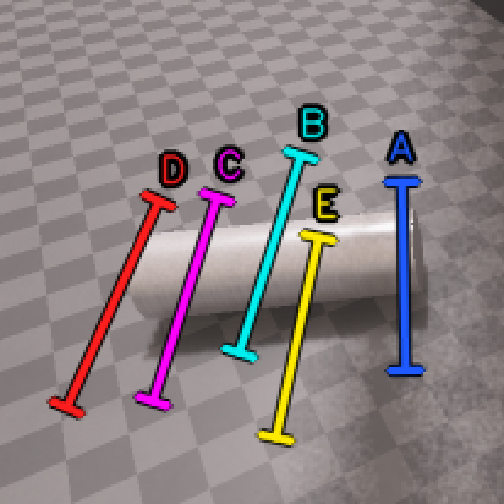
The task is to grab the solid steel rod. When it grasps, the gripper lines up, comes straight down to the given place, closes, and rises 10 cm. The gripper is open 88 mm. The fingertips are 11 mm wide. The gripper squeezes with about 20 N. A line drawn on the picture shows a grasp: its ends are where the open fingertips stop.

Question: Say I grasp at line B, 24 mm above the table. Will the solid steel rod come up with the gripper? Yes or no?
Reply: No
